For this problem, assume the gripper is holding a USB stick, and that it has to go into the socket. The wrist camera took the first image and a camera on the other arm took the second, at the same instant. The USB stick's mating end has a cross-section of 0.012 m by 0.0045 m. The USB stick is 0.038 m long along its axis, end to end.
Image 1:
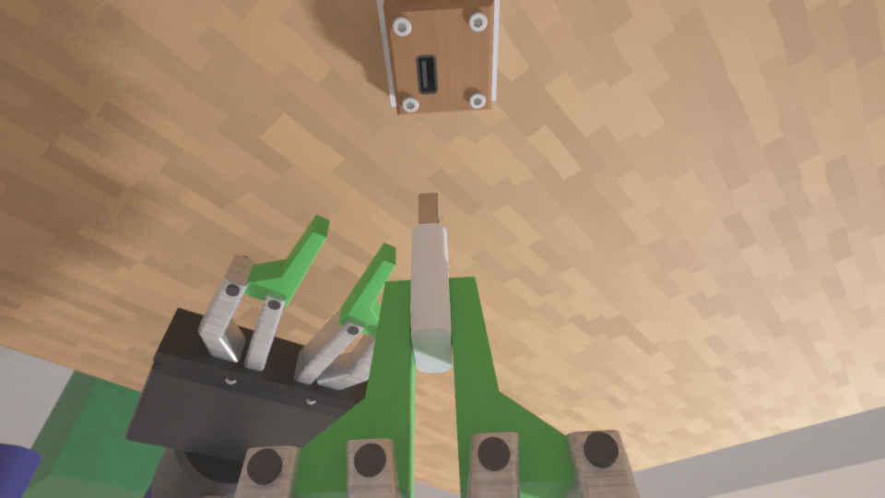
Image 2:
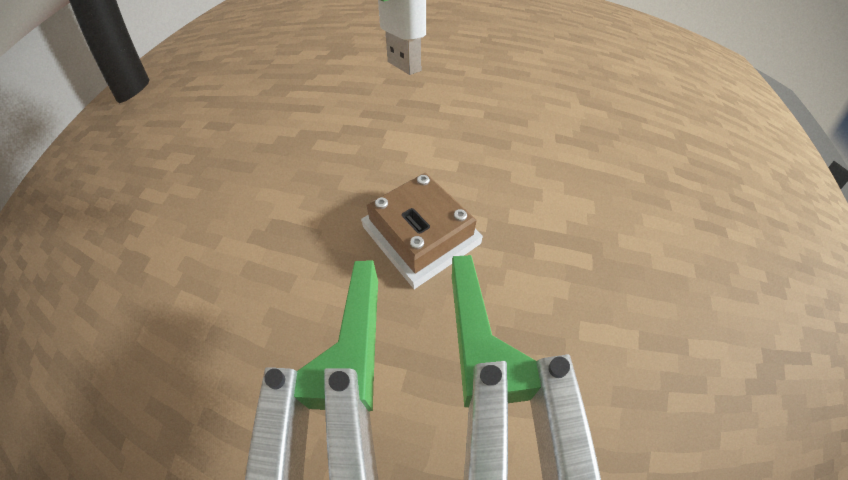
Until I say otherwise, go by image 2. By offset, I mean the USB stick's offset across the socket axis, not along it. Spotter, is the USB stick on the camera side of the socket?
No
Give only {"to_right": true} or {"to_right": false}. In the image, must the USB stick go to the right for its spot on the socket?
{"to_right": true}
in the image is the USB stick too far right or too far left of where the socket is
too far left
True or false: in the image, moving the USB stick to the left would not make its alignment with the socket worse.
False
